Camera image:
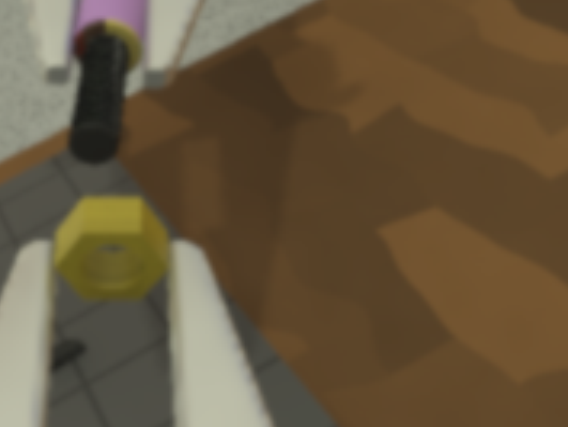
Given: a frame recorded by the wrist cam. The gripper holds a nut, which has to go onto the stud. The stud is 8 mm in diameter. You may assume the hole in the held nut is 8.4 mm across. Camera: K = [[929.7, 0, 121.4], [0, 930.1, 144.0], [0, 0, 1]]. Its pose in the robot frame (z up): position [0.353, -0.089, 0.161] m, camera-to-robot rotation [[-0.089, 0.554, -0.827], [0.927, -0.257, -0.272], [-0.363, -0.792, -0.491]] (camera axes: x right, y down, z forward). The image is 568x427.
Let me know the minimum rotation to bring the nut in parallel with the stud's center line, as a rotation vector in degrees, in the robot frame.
[0, -5, -2]
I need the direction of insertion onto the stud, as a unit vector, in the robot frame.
[-1.00, 0.00, 0.06]
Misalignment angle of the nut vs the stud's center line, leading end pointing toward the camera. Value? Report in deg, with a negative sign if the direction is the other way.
2.9
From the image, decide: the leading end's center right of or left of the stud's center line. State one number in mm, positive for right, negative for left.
4
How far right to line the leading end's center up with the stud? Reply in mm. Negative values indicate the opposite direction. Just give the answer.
-4
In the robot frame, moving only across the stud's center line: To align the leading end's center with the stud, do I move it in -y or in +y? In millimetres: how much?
-y, 4 mm
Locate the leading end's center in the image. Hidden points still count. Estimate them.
(112, 230)
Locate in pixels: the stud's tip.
(93, 145)
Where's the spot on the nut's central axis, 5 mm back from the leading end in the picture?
(112, 257)
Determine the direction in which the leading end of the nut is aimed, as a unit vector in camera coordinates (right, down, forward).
[0.00, -0.65, 0.76]
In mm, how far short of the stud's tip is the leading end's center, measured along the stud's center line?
18 mm
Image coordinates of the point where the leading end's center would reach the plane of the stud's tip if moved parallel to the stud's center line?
(121, 147)
